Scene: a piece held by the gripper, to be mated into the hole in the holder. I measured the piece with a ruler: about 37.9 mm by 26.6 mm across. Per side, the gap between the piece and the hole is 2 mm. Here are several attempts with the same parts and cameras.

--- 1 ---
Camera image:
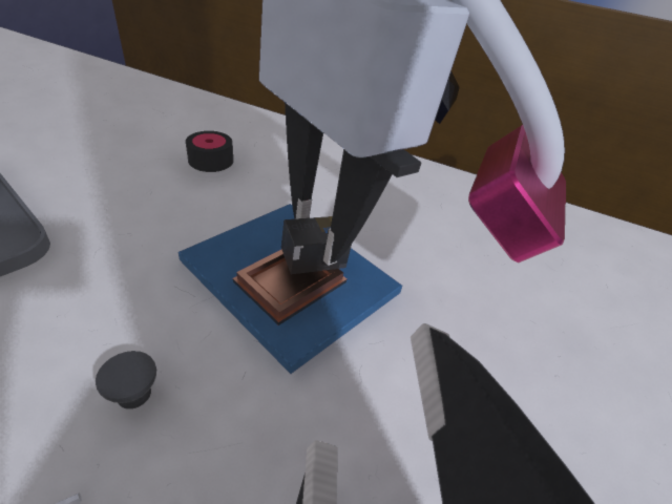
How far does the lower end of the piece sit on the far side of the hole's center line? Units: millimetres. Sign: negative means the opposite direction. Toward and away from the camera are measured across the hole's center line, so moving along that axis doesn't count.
14.0

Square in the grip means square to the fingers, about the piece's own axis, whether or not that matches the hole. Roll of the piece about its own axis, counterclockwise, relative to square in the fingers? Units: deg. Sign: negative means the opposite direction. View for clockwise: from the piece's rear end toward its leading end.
-17
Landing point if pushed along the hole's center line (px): x=313, y=259

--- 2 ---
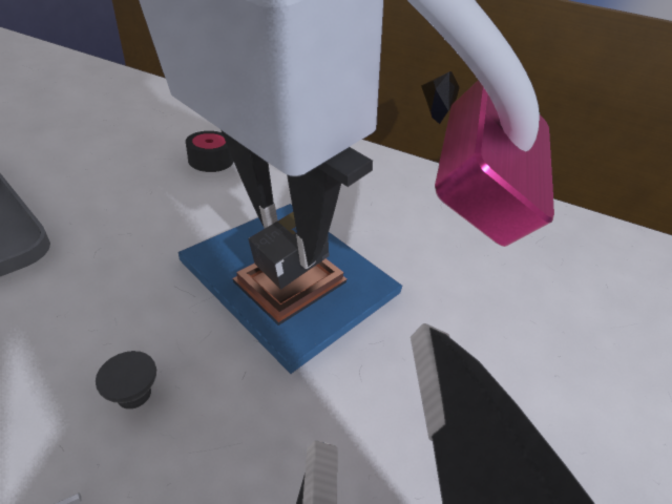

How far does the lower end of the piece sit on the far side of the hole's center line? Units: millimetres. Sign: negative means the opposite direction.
-2.4

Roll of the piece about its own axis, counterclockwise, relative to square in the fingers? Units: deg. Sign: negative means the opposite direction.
-2
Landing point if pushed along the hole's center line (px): x=291, y=274

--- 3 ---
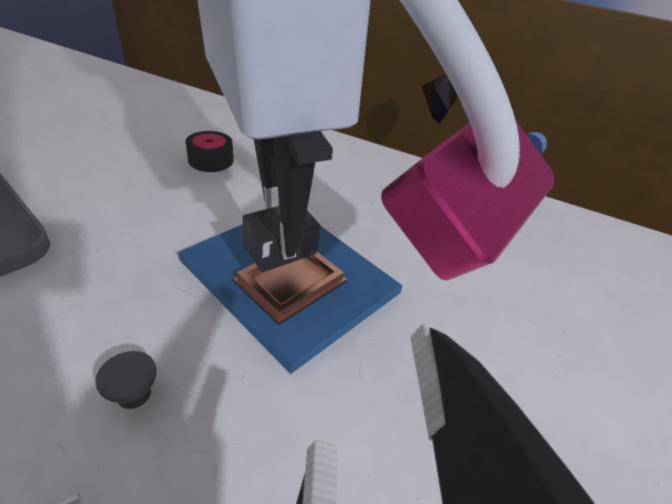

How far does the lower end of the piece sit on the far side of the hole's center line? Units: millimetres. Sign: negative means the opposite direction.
3.2

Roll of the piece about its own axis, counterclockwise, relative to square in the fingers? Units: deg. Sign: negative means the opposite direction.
12
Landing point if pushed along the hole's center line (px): x=279, y=268

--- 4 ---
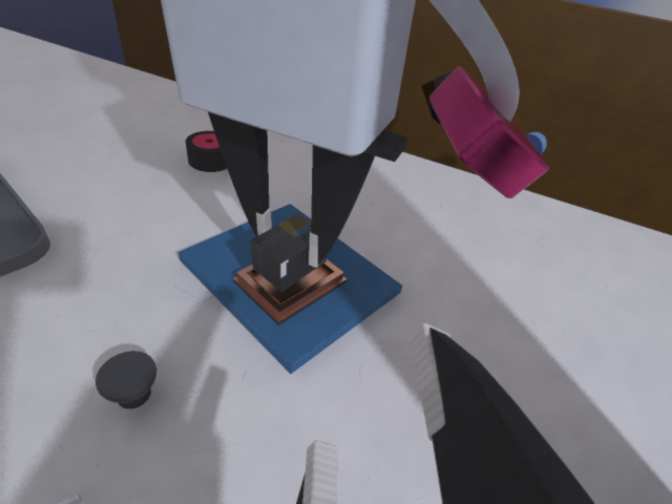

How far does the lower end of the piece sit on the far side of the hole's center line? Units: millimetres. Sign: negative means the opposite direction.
-2.7

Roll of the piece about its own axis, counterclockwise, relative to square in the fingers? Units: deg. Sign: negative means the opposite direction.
-18
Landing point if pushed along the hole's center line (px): x=289, y=275

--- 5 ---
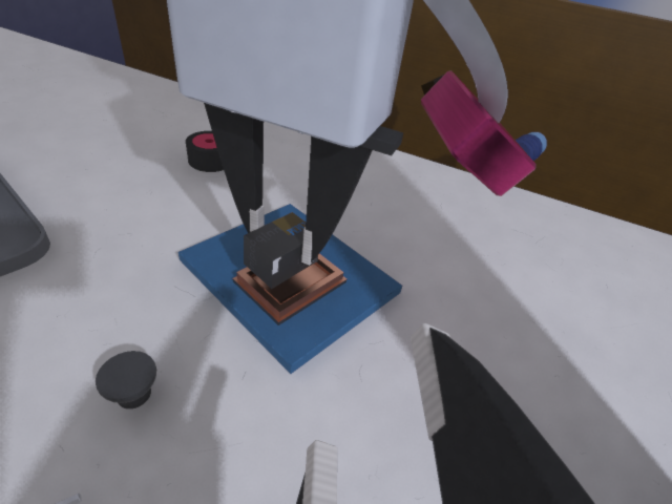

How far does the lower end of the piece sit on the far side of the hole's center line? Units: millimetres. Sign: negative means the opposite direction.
-0.6

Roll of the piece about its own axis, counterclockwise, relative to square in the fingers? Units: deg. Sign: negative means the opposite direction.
-20
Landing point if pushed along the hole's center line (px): x=280, y=272

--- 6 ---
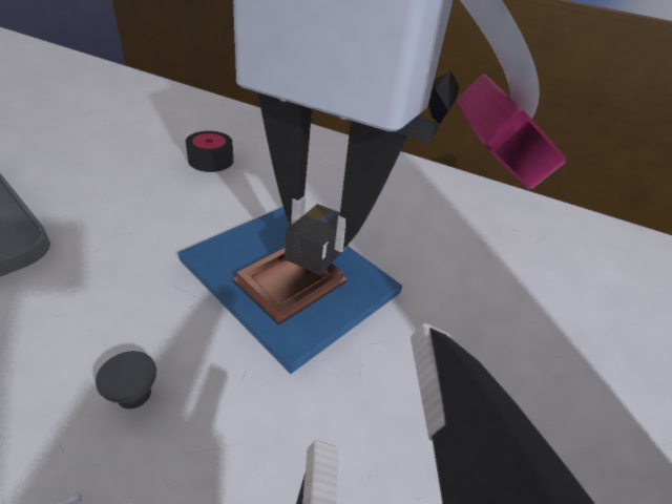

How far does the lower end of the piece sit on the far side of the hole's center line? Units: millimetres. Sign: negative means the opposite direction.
13.5

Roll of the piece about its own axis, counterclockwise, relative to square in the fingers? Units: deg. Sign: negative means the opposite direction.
0
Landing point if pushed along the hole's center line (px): x=316, y=260

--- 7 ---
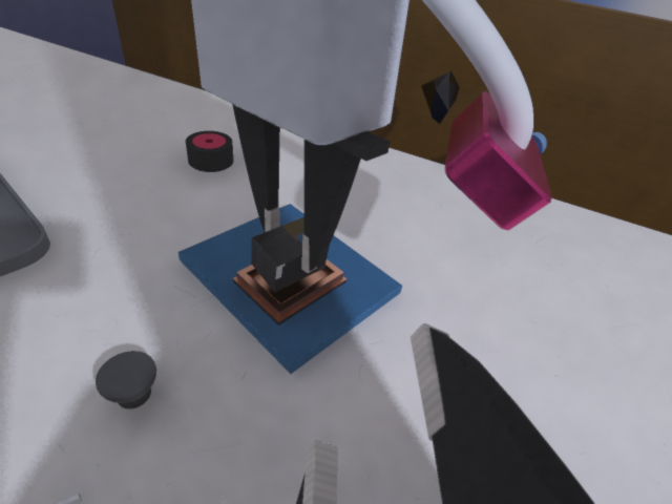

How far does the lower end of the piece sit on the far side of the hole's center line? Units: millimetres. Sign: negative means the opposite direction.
-1.3

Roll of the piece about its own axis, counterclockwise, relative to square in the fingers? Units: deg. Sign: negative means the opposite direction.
-6
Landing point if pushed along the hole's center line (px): x=288, y=273

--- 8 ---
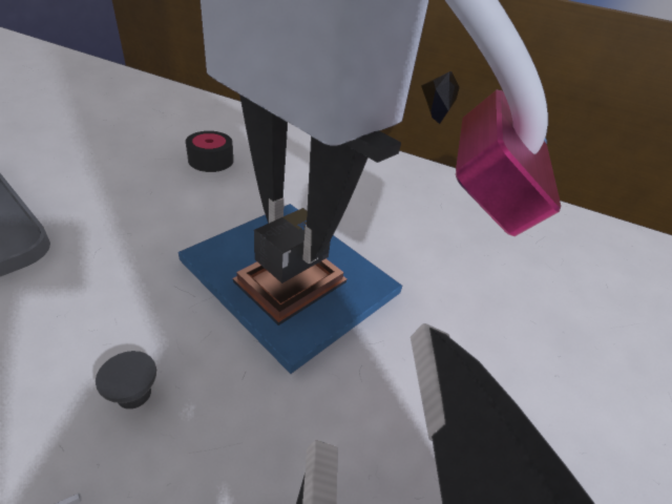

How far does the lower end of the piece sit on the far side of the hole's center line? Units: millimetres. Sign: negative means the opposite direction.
0.0

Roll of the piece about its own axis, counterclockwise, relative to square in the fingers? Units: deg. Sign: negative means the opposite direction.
0
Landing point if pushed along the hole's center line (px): x=291, y=272
